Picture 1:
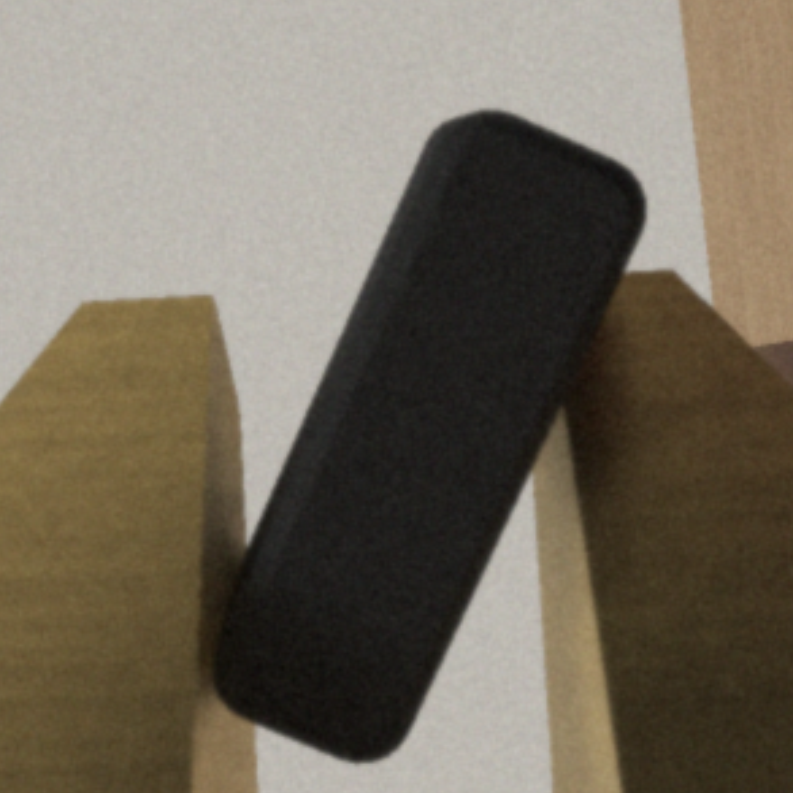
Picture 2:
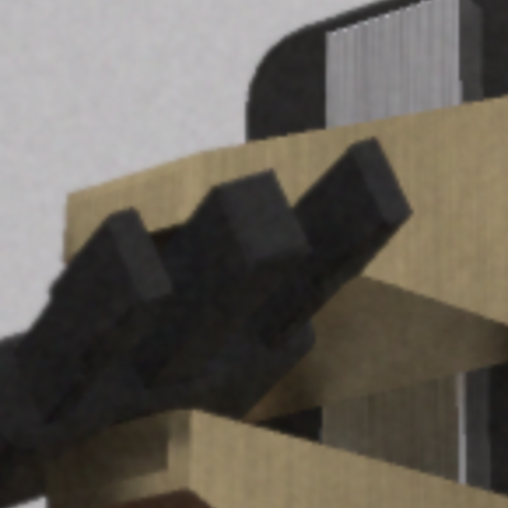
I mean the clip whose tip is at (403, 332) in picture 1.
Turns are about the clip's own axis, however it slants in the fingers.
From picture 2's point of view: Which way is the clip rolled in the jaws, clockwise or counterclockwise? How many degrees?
27° counterclockwise
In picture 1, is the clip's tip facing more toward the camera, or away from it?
away
